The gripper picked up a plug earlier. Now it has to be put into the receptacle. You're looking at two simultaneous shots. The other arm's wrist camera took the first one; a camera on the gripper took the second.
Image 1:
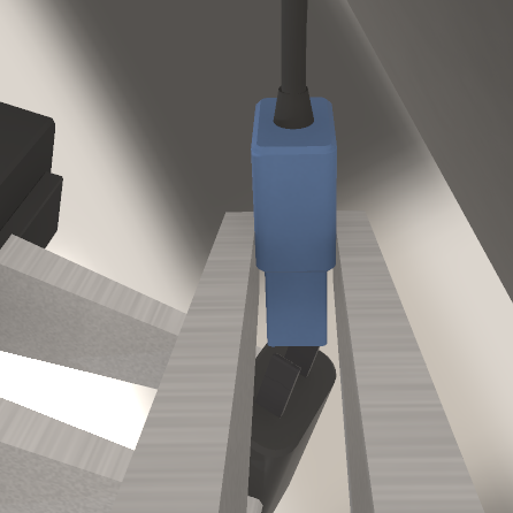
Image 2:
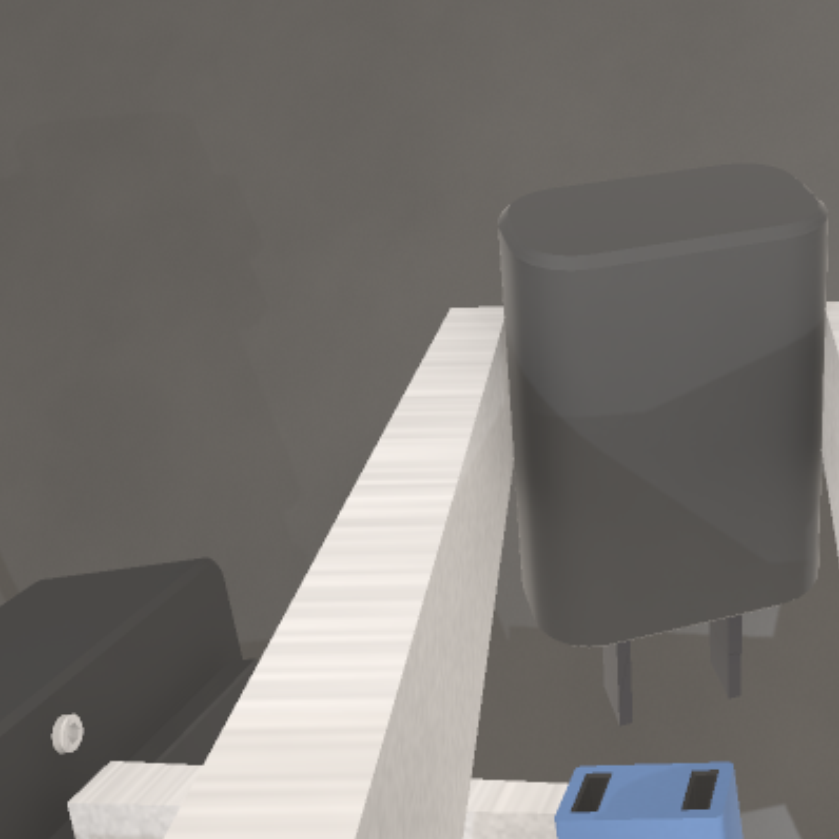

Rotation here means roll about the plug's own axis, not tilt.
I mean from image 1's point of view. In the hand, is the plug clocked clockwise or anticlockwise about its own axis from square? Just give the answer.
Clockwise
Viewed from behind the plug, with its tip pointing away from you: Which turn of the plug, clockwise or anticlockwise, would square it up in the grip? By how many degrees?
18 degrees clockwise
